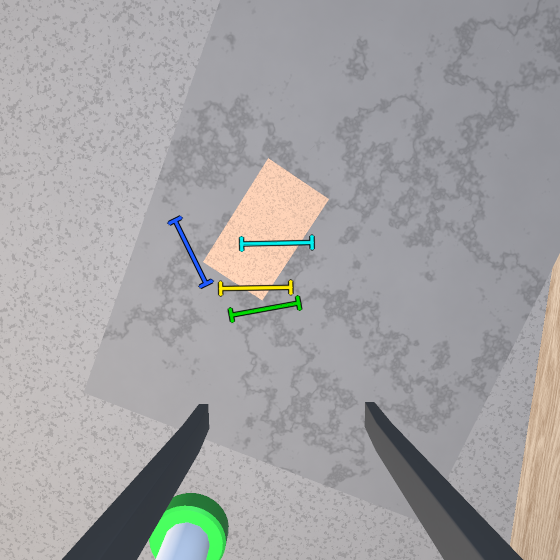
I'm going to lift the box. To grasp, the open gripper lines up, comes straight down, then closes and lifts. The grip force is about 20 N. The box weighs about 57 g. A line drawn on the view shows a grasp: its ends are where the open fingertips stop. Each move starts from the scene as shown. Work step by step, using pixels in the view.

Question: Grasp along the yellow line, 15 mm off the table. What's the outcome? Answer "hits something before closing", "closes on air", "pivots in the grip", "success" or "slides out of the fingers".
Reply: Open fingertips: [220, 288] and [290, 287]
Way in: clear.
The fingers overlap it by 11 mm from their tips.
They meet a corner or a slope.
That's too steep for friction to hold.
Answer: slides out of the fingers

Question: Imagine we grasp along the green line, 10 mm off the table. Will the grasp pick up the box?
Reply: Open fingertips: [231, 315] and [298, 303]
Way in: clear.
Between the pads: nothing. They close 6 mm to the side of it.
Answer: No
